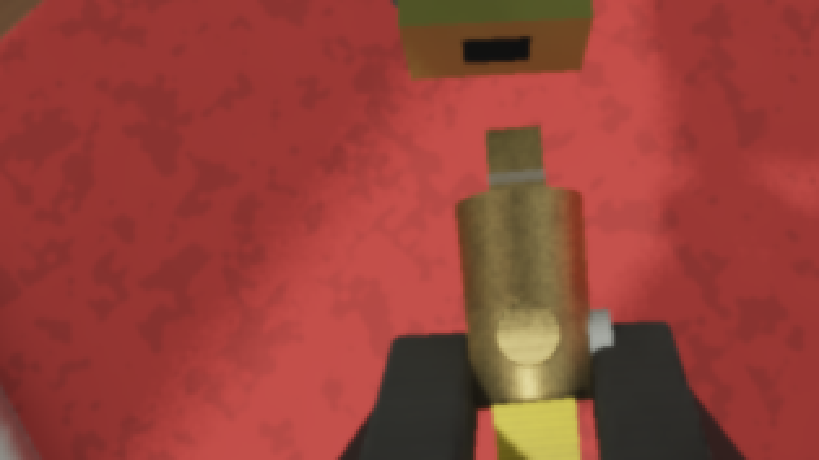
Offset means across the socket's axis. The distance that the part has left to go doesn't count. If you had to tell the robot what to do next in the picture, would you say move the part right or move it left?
I'd say move it left.

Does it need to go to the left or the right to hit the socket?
left

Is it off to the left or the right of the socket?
right

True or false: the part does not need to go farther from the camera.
True
